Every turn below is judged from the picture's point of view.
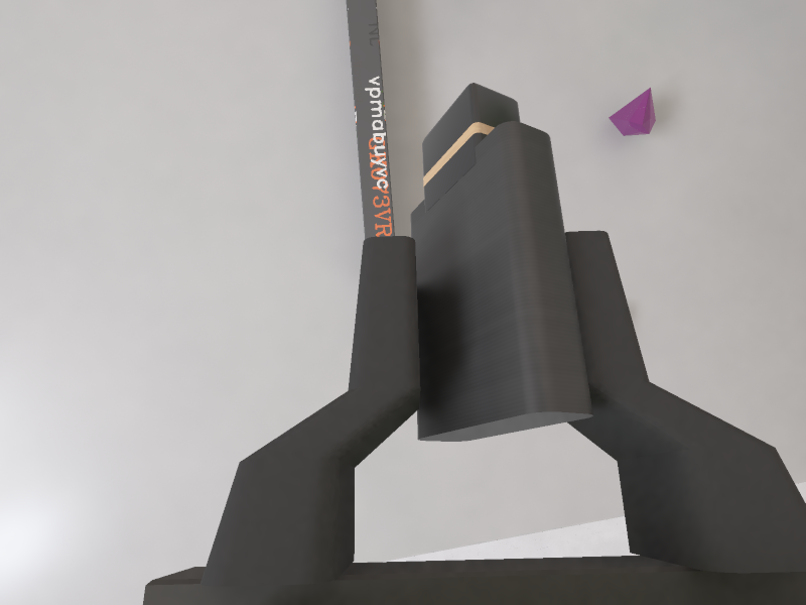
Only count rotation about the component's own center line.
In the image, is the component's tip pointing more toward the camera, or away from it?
away
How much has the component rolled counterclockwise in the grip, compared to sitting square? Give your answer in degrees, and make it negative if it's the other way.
-28
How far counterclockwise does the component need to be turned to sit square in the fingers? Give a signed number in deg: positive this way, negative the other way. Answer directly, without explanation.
28
